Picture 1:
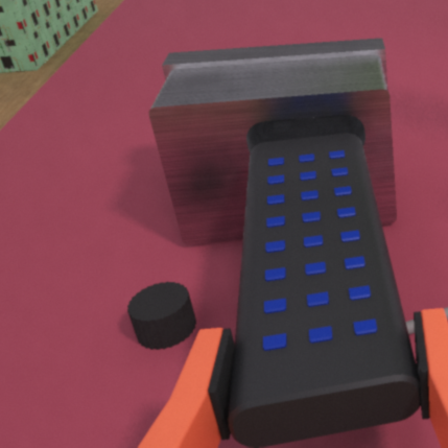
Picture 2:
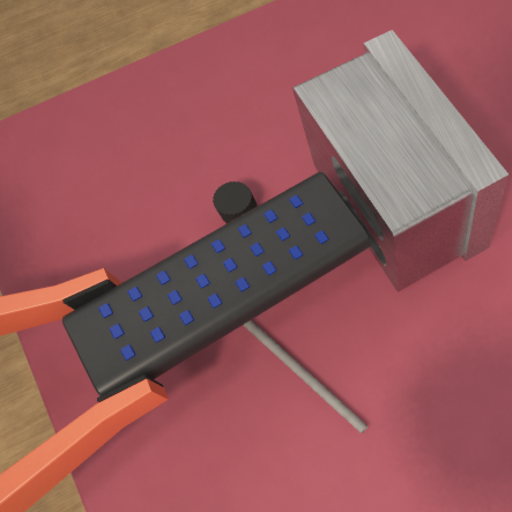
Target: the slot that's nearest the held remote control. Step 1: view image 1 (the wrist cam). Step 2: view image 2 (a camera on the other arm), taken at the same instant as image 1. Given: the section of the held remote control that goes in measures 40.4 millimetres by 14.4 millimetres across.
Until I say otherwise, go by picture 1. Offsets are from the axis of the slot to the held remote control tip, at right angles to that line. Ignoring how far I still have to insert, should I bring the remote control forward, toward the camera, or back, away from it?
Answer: I should bring it forward.

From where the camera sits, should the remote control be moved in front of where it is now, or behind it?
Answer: in front

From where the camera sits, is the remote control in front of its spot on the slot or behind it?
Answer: behind

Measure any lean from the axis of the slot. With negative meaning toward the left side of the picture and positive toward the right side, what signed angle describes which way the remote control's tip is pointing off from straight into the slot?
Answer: -3°

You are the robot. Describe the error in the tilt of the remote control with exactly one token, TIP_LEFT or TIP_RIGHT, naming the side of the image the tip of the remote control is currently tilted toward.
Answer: TIP_LEFT
